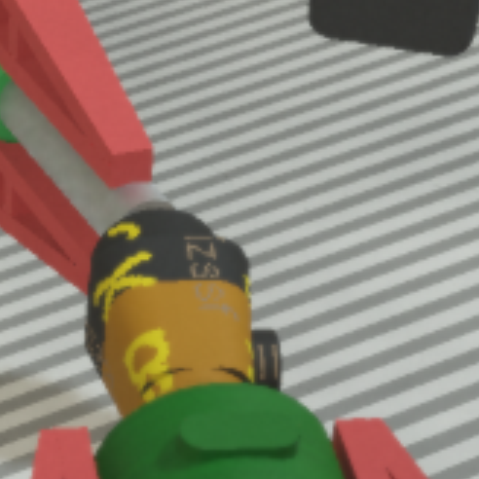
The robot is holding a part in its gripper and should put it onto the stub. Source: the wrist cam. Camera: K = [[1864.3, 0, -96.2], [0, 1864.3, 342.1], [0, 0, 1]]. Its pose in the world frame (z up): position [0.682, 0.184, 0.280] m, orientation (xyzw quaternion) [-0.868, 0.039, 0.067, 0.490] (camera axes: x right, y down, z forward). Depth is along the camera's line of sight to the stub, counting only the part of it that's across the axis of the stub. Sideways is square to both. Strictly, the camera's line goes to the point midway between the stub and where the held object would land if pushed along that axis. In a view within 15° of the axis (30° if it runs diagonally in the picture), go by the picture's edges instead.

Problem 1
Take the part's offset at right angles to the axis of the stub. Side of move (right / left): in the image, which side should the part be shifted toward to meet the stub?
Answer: Right

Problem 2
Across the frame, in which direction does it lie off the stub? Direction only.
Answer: left

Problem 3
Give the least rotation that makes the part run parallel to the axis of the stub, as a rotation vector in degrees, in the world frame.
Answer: [-4, -2, 16]

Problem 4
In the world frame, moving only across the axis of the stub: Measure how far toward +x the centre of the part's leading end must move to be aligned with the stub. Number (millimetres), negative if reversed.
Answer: 1.8

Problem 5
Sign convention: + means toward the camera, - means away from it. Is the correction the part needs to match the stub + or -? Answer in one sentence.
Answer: The correction is -.

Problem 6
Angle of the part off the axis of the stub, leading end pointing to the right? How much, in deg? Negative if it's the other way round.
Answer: 15.7

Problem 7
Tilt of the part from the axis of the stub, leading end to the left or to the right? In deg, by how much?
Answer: right, 15.7°
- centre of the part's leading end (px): (154, 260)
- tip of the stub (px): (148, 234)
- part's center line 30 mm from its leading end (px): (199, 436)
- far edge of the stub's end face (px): (168, 256)
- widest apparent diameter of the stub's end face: 77 px
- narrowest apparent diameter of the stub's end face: 60 px
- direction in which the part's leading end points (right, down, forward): [-0.04, -0.62, 0.79]
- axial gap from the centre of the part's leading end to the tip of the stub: 5.9 mm
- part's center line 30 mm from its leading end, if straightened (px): (278, 401)
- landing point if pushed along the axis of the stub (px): (133, 236)
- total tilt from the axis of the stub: 16.3°
